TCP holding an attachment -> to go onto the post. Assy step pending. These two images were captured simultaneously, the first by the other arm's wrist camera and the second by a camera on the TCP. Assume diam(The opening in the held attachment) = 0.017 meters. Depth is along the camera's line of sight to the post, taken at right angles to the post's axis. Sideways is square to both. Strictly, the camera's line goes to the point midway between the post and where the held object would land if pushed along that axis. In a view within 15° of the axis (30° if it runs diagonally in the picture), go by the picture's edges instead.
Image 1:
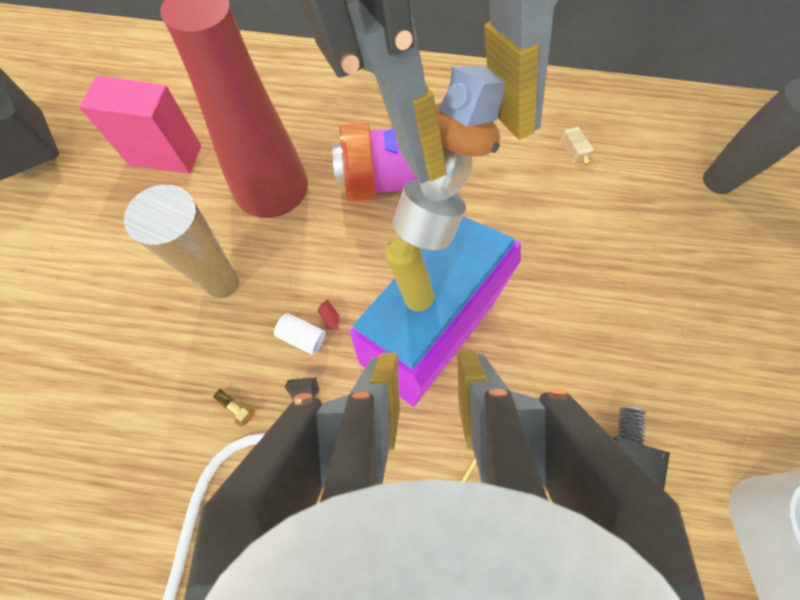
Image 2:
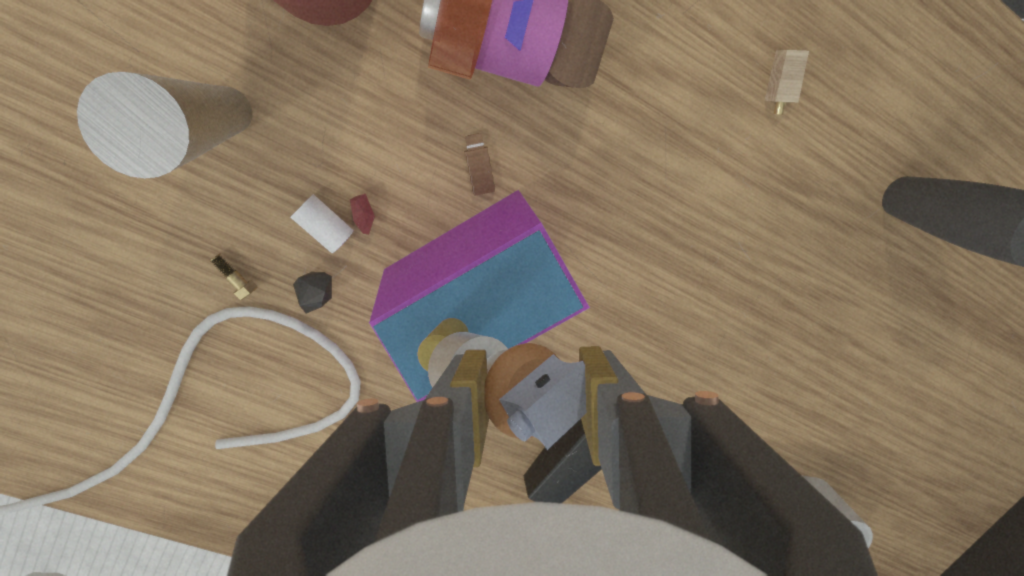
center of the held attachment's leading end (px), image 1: [422, 231]
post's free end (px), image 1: [401, 247]
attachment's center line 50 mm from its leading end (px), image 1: [467, 115]
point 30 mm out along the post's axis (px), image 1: [384, 198]
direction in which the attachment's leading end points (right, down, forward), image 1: [-0.29, 0.71, 0.64]
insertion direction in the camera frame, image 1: [0.23, 0.53, 0.82]
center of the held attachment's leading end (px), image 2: [461, 367]
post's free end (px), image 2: [436, 355]
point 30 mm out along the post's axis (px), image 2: [420, 377]
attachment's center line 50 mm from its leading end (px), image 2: [536, 393]
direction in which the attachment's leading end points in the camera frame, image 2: [-0.50, -0.02, 0.87]
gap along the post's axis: 7 mm
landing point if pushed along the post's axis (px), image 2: [463, 362]
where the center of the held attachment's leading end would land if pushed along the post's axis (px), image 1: [425, 242]

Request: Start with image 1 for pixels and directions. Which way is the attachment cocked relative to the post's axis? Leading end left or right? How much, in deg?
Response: left, 32 degrees

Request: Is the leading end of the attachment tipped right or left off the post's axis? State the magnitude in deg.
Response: left, 32 degrees

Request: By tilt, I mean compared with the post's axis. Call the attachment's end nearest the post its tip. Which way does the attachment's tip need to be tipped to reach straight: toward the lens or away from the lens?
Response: Away from the lens, by 9°.
